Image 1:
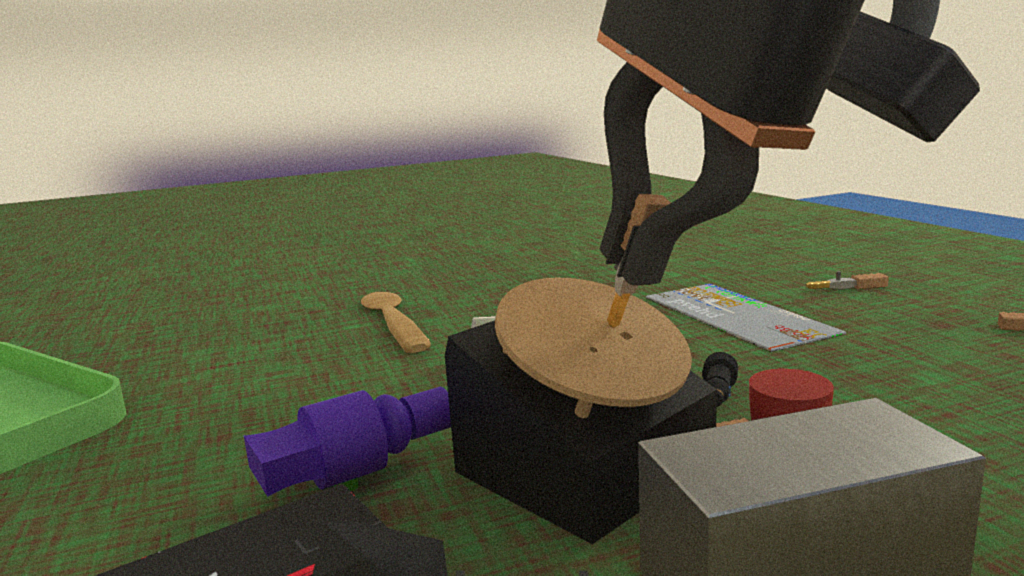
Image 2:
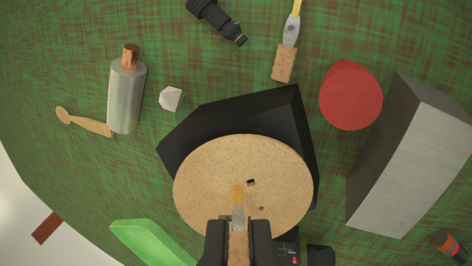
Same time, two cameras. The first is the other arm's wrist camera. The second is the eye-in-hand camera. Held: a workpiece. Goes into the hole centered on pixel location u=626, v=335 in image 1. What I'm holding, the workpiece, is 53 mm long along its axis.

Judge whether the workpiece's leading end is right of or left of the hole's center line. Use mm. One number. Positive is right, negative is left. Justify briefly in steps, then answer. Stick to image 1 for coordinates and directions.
Tip at (612, 325), hole at (626, 335)
Gap along the axis ≈ 0.1 mm
Pushed straight in, it lands at (612, 326)
Its miss has a component of 16.3 px left
Scale that way ≈ 2.7 px/mm
Offset = 16.3 / 2.7 = 6.0 mm
Answer: -6.0
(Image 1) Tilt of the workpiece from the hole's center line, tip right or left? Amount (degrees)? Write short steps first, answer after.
Tip at (612, 325)
50 mm back along its center line: (652, 208)
If it were straight, that would be at (652, 208)
The difference has a component of 0.0 px right
At about 2.96 px/mm, that's 0.0 / 2.96 = 0.0 mm
Its rear end leans asin(0.0 / 50) = 0° that way
Answer: 0°
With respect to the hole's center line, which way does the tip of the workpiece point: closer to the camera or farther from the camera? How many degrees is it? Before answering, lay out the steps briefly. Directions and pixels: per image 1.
Tip at (612, 325)
50 mm back along its center line: (652, 208)
If it were straight, that would be at (652, 208)
The difference has a component of 0.0 px farther from the camera
At about 1.14 px/mm, that's 0.0 / 1.14 = 0.0 mm
Its rear end leans asin(0.0 / 50) = 0° that way
Answer: 0°
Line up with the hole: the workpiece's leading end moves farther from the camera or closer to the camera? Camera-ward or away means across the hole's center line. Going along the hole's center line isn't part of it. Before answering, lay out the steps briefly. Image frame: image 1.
Image 1: tip at (612, 325), hole at (626, 335)
Image 2: tip at (237, 187), hole at (250, 182)
Let g be the gap along the axis, d the offset away from image 1's camera, and s the offset to the right in image 1
s ≈ -6.0 mm
In image 1 it looks 1.8 mm out along the axis: 0.85 g + 0.53 d + 0.01 s = 1.8
In image 2 it looks 1.7 mm out along the axis: 0.61 g - 0.57 d - 0.56 s = 1.7
Solving: g = 0.2 mm, d = 3.2 mm
Answer: Closer
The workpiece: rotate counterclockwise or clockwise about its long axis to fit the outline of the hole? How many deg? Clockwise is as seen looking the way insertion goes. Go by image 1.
Hard to tell from this view: probably between 4° clockwise and 29° counterclockwise. I'd look again from closer, or from another side.
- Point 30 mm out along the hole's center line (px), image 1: (650, 267)
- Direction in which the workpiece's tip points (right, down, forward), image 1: [-0.20, 0.83, 0.52]
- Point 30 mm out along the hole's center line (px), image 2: (254, 229)
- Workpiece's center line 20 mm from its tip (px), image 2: (238, 216)
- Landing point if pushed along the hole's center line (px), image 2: (237, 187)
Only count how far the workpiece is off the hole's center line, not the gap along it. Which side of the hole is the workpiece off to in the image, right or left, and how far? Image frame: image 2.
Left, 6.4 mm
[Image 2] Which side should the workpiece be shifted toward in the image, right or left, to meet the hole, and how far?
Right, 6.4 mm
